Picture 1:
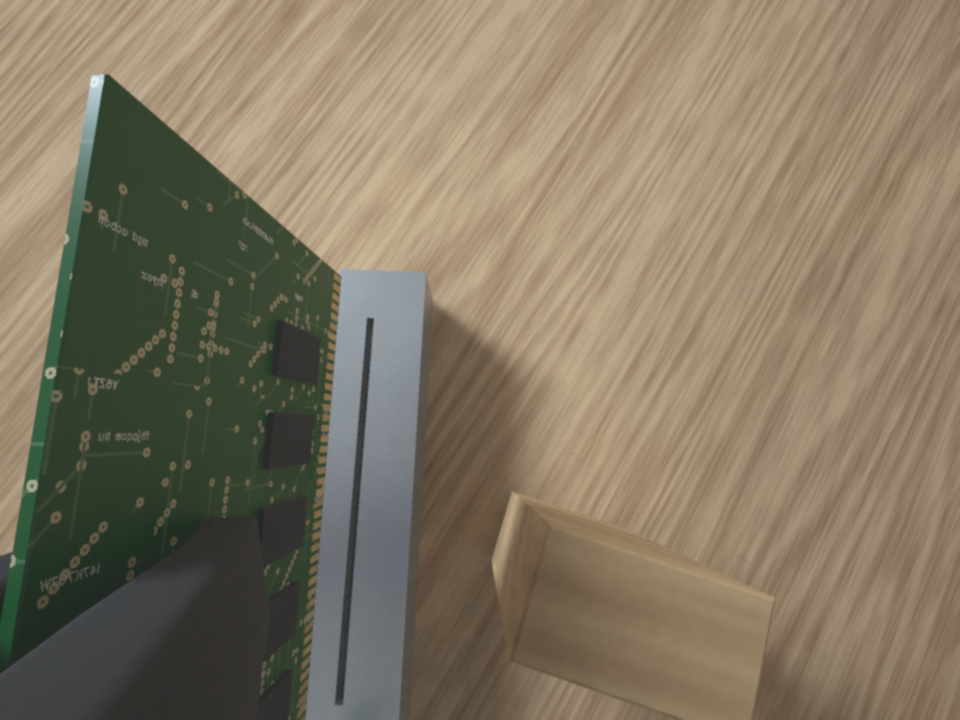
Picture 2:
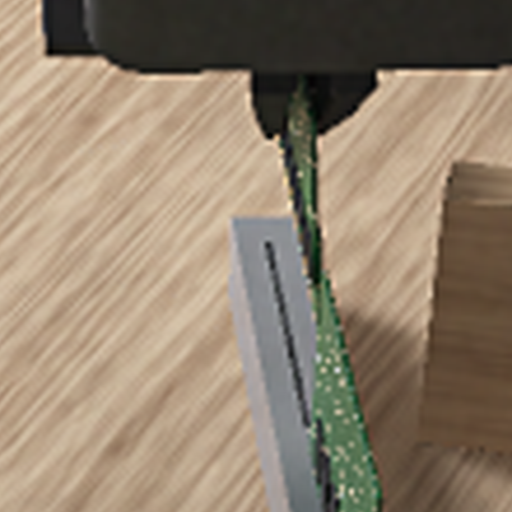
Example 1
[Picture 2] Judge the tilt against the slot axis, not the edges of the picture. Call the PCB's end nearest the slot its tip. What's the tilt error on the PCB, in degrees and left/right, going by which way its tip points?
5° right
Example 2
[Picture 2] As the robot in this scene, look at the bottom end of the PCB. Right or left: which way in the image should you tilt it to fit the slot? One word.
left
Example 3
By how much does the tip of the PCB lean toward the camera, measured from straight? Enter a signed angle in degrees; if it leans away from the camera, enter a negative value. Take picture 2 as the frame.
-4°
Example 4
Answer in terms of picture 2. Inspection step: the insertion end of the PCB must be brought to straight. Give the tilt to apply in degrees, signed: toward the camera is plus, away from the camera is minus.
4°
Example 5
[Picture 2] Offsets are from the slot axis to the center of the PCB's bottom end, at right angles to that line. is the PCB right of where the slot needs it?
yes
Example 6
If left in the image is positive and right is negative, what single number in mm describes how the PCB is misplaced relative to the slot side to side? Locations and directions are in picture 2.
-1 mm
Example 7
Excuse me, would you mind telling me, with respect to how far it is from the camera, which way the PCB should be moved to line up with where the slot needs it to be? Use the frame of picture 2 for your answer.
Farther from the camera
